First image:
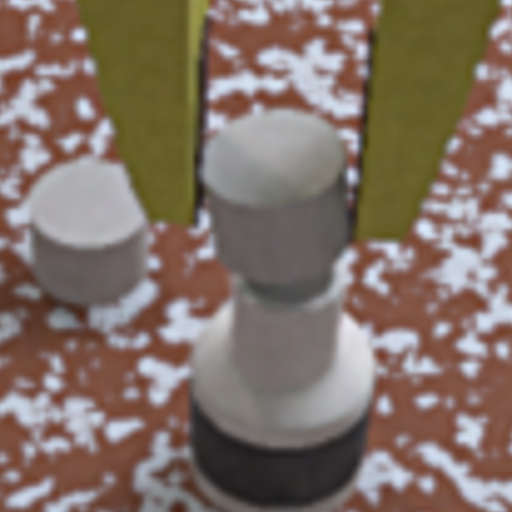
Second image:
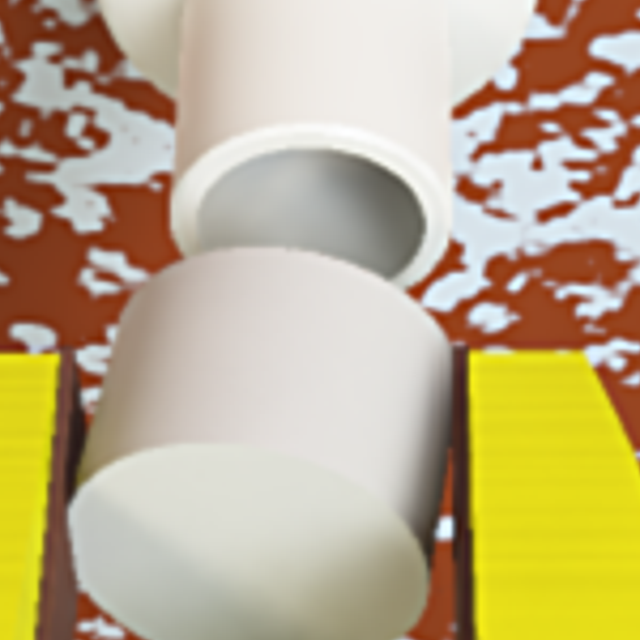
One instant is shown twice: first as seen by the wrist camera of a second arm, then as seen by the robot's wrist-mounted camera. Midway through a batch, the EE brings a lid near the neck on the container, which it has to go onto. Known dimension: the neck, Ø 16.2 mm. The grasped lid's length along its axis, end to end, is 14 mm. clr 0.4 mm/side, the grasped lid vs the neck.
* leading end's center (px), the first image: (282, 236)
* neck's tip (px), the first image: (289, 270)
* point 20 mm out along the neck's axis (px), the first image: (296, 167)
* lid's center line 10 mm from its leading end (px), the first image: (275, 180)
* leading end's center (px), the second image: (287, 366)
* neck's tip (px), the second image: (311, 226)
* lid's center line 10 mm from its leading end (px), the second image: (258, 503)
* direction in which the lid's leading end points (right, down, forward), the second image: [0.15, -0.76, 0.63]
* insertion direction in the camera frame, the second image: [0.01, -0.80, 0.60]
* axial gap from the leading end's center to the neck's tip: 0.87 cm
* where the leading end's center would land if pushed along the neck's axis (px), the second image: (291, 249)
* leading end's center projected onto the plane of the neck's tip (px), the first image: (279, 279)
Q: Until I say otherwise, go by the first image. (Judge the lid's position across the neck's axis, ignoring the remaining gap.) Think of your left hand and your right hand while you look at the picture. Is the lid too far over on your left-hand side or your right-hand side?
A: It's too far over on the left-hand side.
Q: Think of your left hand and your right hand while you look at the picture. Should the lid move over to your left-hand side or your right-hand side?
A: It should move over to the right-hand side.
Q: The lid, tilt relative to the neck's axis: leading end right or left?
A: right
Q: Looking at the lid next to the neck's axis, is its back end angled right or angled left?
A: left
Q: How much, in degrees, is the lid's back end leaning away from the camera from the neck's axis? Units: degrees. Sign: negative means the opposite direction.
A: 3
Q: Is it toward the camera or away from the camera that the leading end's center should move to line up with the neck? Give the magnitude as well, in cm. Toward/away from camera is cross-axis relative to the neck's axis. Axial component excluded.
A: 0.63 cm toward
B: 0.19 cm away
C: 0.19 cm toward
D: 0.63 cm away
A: B
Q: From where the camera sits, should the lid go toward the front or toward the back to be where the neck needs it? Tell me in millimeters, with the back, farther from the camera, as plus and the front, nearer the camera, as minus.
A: +1.9 mm
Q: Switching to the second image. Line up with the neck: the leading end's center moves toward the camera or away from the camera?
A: toward
